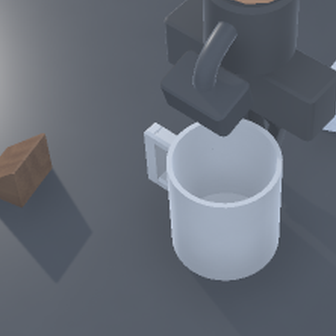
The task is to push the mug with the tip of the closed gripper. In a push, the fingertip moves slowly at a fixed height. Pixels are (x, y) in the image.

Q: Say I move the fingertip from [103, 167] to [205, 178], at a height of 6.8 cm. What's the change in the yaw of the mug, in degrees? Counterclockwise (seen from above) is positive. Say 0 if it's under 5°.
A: 27
